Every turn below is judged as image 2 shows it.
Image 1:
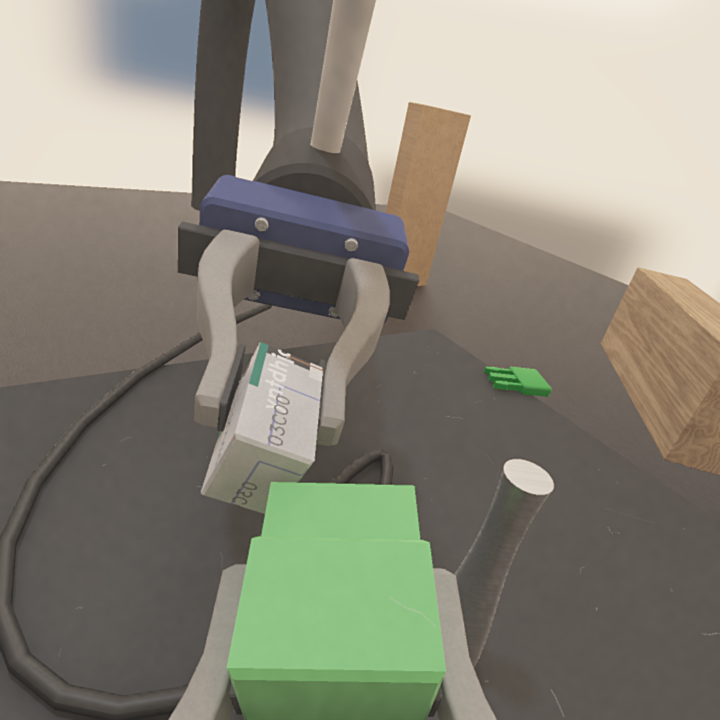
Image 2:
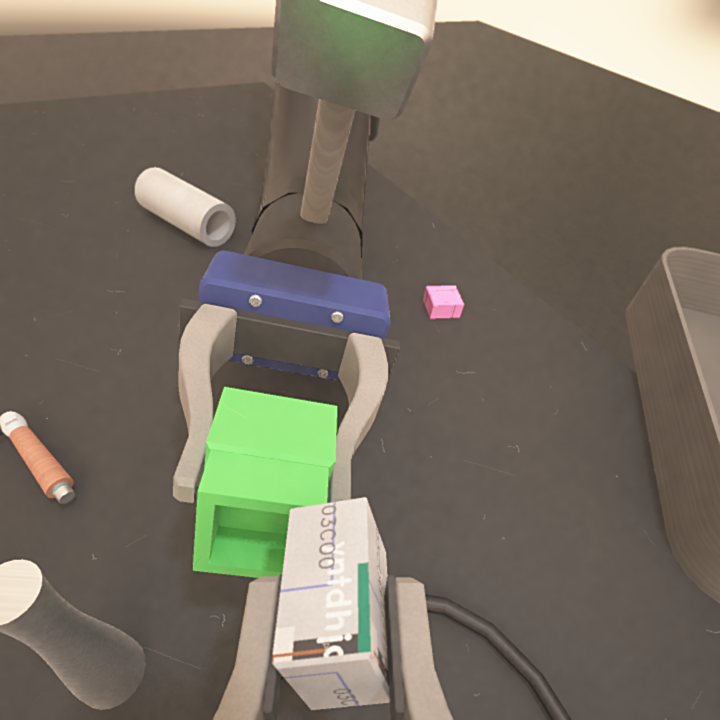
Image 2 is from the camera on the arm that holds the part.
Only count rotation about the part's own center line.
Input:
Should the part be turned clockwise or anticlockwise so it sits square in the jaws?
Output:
Clockwise
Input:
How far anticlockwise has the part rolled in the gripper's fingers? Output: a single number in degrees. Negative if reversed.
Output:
15
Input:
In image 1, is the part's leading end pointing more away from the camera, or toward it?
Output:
Toward
